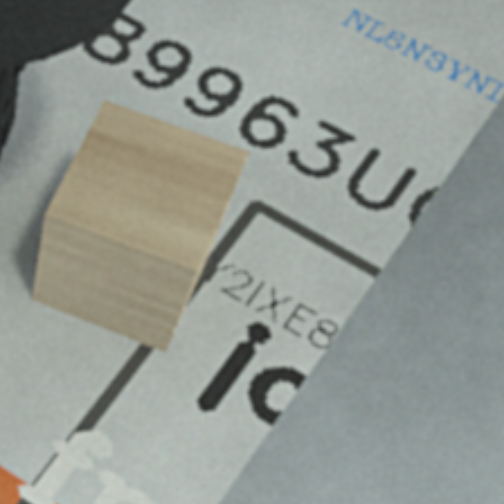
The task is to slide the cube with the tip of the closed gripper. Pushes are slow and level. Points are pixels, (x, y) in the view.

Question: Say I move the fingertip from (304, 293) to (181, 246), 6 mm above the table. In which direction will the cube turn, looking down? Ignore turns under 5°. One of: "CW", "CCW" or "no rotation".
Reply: CCW

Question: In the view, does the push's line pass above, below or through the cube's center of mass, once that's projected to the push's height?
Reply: Above it

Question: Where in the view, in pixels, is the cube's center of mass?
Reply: (135, 229)

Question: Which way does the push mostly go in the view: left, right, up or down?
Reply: left
